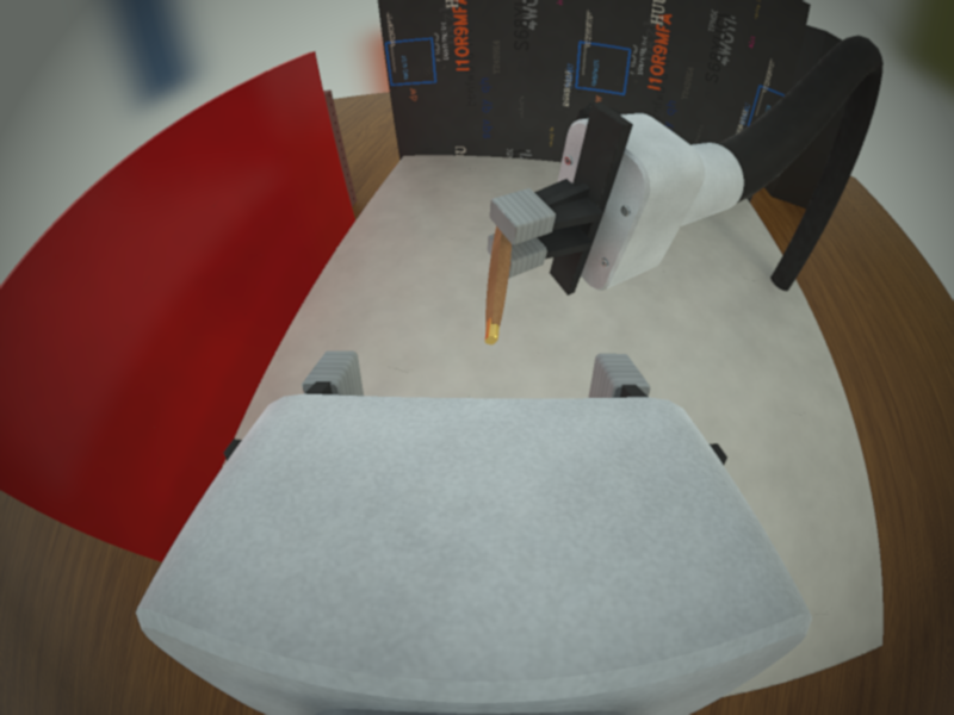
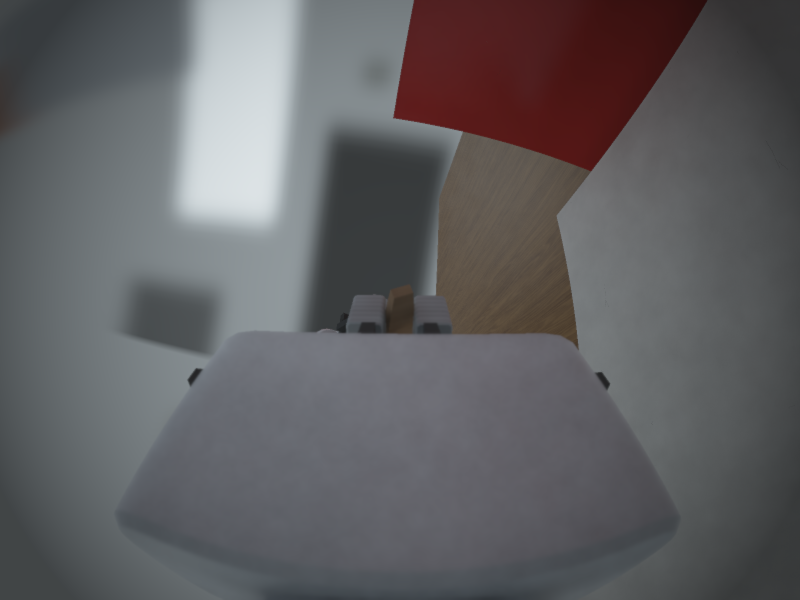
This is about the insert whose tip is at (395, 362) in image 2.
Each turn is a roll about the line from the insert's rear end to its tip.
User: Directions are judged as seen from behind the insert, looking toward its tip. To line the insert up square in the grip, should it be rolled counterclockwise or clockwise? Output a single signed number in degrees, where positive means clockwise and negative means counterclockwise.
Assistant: 20
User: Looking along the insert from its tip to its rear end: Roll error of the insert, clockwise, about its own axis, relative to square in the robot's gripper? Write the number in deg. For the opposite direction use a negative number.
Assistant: 20
